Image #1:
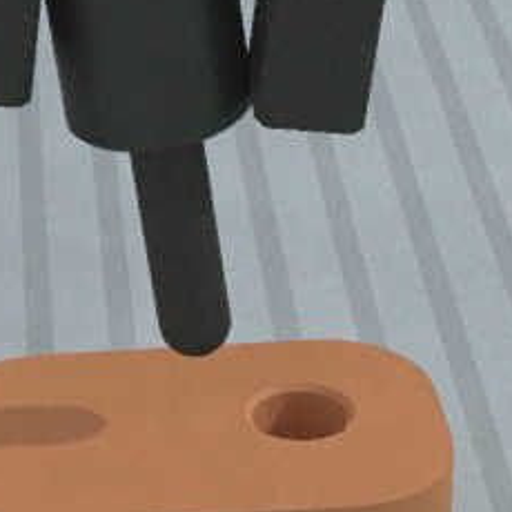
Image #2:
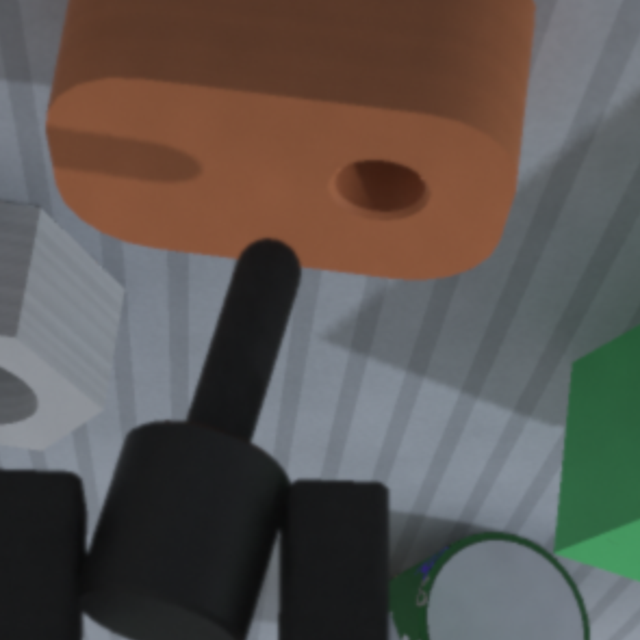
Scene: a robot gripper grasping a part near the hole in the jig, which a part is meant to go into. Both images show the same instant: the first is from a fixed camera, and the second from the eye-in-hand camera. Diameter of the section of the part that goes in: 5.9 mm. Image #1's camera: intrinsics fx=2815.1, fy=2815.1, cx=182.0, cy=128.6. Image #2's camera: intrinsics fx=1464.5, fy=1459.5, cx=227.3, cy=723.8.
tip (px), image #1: (199, 351)
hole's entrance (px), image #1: (300, 411)
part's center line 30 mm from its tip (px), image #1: (144, 12)
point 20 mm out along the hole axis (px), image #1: (303, 194)
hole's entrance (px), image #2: (379, 191)
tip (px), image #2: (276, 245)
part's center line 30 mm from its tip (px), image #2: (180, 552)
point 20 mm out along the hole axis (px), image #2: (351, 397)
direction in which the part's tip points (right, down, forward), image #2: [0.27, -0.93, 0.24]
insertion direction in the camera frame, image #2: [0.14, -0.97, 0.22]
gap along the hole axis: 6.3 mm
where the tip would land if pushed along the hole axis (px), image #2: (286, 181)
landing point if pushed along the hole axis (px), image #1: (199, 419)

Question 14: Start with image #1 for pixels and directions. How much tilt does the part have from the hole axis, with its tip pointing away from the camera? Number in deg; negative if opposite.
0

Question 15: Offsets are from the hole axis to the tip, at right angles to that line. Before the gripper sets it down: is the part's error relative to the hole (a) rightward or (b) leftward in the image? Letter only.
b

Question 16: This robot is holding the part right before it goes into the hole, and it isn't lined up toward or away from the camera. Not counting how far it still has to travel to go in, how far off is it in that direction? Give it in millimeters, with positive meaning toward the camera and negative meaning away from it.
+1.4 mm

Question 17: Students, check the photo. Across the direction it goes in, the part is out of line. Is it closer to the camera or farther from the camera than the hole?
Closer

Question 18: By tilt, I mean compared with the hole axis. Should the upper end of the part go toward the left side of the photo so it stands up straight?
No

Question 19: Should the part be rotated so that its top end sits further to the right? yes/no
yes

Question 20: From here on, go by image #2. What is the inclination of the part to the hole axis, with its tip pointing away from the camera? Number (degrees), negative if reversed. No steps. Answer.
1

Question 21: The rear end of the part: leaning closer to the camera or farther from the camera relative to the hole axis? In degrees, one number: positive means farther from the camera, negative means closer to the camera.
-1
